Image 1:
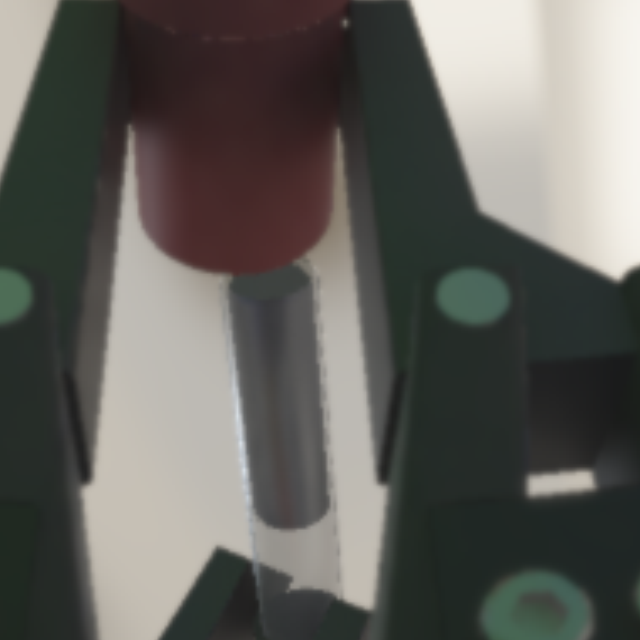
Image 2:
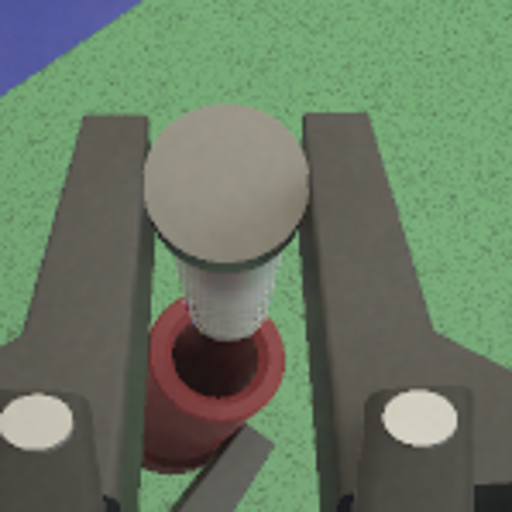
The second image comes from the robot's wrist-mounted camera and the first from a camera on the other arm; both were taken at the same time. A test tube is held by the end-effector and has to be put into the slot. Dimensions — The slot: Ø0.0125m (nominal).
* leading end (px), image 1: (268, 274)
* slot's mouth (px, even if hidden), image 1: (235, 207)
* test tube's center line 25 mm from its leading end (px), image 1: (285, 440)
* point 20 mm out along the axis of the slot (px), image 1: (235, 327)
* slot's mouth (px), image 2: (217, 354)
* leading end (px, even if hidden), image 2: (227, 300)
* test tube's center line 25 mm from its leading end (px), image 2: (227, 268)
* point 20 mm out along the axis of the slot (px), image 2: (253, 314)
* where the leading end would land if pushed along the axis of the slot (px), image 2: (206, 327)
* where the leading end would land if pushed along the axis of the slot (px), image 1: (270, 191)

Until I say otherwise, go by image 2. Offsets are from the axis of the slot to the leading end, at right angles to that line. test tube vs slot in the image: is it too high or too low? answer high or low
high

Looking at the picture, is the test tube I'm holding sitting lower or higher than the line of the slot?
higher

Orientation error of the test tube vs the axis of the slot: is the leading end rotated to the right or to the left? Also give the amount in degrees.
13 deg right

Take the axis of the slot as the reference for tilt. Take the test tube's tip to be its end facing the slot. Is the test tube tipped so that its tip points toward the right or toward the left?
Its tip points toward the right.

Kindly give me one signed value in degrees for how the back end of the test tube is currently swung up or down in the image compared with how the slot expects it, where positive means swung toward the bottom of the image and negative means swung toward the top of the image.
+10°

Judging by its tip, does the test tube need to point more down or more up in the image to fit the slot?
down

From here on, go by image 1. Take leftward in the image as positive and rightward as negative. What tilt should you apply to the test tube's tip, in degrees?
-5°
